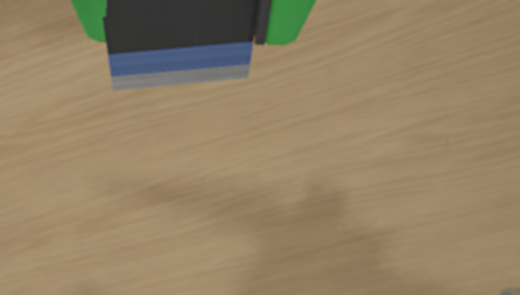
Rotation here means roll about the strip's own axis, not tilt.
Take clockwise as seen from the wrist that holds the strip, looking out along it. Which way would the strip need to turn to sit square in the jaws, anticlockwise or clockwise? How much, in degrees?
7.9 degrees clockwise

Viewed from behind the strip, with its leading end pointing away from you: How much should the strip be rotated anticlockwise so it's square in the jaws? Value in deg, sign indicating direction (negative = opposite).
-7.9

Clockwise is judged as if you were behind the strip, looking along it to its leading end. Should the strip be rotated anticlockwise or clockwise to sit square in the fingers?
Clockwise
